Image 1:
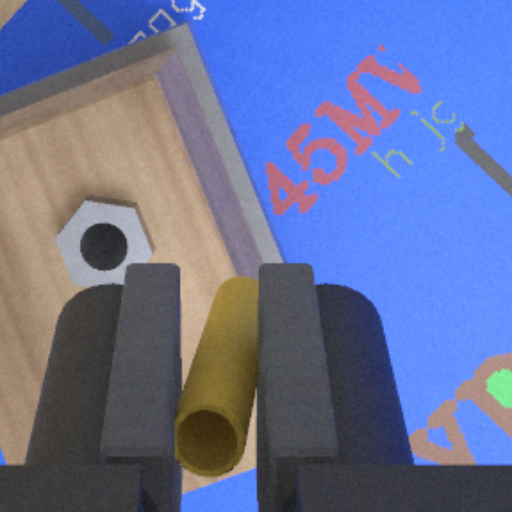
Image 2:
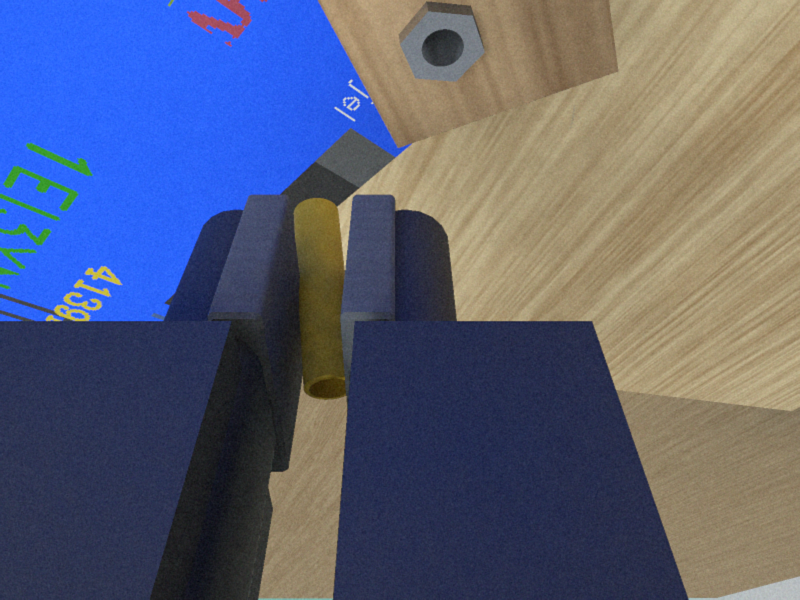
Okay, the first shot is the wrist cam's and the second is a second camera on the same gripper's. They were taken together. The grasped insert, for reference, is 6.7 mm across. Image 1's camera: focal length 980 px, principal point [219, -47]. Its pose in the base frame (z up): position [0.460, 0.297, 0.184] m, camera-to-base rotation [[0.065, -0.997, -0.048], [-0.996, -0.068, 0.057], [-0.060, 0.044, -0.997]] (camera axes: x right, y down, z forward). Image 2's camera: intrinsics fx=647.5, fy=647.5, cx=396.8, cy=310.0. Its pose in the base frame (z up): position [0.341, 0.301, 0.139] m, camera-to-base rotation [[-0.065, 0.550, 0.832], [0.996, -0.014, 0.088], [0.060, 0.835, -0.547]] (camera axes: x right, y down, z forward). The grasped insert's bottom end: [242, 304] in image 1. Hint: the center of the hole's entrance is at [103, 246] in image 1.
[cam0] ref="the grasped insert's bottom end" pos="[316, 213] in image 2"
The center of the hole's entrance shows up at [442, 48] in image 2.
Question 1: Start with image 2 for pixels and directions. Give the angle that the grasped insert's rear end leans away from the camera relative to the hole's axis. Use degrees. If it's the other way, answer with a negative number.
0.2

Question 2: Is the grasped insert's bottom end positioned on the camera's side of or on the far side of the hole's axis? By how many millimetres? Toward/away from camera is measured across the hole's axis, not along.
4 mm to the far side

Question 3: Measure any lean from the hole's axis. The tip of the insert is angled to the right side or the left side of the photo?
It is angled to the left side.

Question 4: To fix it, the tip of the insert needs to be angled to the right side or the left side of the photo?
It needs to be angled to the right side.
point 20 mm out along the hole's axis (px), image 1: [76, 299]
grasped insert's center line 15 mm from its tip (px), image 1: [227, 363]
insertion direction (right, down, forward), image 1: [0.06, -0.04, 1.00]
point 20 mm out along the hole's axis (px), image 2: [455, 127]
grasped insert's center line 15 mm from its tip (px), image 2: [322, 294]
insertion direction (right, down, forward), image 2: [-0.06, -0.83, 0.55]
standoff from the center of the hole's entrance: 32 mm
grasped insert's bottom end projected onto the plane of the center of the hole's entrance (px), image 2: [317, 77]
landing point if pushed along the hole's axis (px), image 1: [250, 217]

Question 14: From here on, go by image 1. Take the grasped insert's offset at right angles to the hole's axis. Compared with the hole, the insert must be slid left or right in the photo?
Left

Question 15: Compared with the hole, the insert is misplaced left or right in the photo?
Right
